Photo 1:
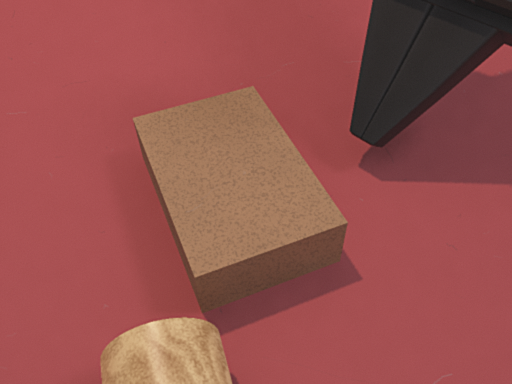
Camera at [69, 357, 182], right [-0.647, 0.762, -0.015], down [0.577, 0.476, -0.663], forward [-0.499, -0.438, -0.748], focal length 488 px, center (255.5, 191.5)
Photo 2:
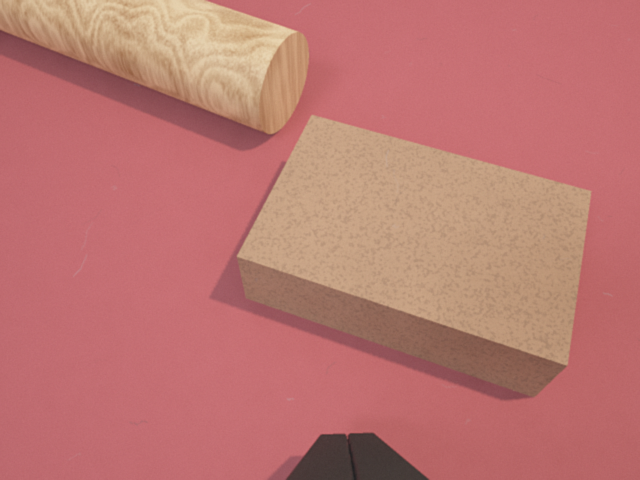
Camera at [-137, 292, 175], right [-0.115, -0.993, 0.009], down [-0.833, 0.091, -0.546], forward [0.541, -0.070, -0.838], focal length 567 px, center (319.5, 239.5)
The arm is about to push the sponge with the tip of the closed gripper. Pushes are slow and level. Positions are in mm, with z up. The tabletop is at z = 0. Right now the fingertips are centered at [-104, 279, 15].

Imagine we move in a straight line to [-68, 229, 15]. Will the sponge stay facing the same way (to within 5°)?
No.

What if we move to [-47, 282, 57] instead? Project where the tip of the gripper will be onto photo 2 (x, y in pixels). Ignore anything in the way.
[313, 194]

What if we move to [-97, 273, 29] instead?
[371, 412]
